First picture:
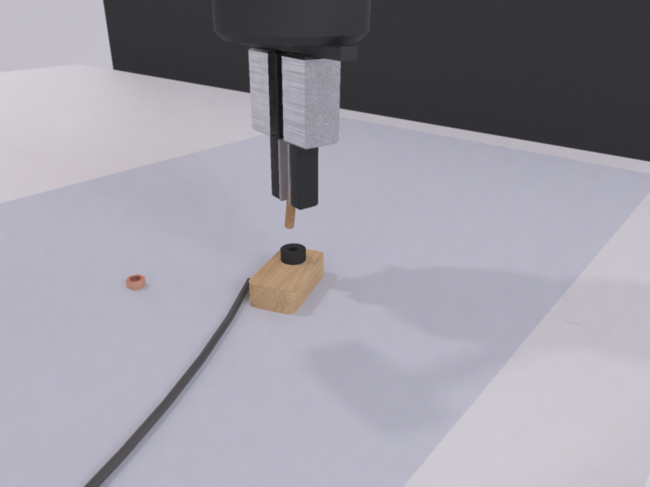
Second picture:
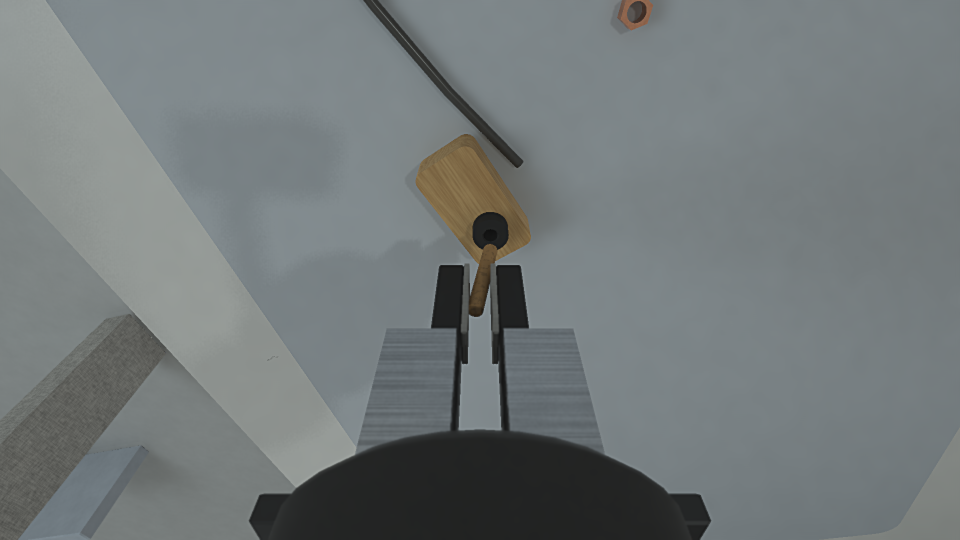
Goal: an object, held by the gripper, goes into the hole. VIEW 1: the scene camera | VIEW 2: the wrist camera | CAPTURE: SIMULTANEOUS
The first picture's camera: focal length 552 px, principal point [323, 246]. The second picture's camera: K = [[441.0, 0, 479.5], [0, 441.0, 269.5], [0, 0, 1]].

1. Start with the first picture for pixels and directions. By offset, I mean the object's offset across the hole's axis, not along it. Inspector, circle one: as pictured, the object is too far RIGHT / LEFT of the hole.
Left

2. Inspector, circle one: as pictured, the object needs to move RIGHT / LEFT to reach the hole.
Right

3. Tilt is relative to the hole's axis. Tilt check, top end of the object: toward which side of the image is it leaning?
Right

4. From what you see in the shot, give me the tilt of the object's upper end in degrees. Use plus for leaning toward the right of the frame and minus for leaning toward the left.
5°

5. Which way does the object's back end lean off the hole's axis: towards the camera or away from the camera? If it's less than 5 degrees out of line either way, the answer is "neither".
Towards

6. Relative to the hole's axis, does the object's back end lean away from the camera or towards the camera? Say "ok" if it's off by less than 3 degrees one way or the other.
Towards

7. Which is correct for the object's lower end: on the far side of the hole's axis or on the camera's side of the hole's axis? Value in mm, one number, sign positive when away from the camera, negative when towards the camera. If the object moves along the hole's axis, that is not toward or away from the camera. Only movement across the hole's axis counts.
-1.8

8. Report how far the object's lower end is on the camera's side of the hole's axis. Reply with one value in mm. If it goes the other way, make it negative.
1.8
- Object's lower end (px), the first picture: [289, 226]
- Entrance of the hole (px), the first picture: [293, 248]
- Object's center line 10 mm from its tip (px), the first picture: [290, 211]
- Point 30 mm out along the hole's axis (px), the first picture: [292, 200]
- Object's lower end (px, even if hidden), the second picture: [490, 249]
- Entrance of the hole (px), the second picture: [490, 235]
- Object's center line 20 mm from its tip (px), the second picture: [482, 280]
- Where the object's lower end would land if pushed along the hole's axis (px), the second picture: [489, 230]
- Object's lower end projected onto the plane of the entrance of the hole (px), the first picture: [289, 250]
